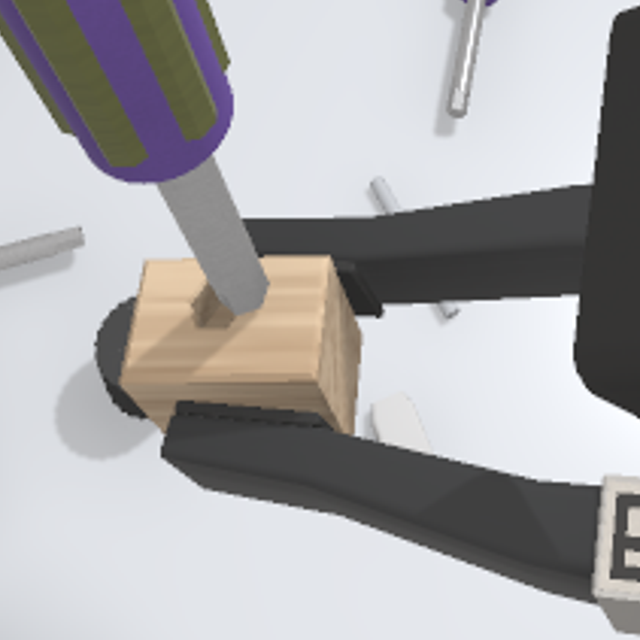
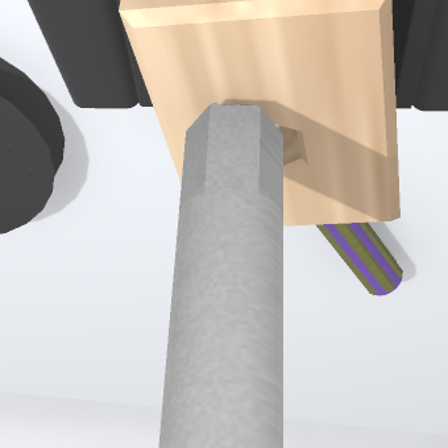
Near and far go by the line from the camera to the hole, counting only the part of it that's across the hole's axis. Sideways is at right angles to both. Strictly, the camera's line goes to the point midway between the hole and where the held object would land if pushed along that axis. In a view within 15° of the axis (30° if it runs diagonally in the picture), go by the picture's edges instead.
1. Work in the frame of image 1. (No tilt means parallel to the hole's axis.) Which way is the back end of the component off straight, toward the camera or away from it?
Toward the camera, by 2.6°.
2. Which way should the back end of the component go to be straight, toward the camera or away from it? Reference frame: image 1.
Away from the camera, by 2.6°.
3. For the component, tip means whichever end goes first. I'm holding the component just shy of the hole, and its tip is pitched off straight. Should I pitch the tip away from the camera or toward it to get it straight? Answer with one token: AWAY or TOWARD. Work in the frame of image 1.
TOWARD
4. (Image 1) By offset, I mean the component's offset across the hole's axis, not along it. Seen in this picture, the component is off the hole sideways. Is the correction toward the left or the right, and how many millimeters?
Toward the left, 4.9 mm
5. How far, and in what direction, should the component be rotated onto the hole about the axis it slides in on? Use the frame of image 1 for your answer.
19.8 degrees clockwise
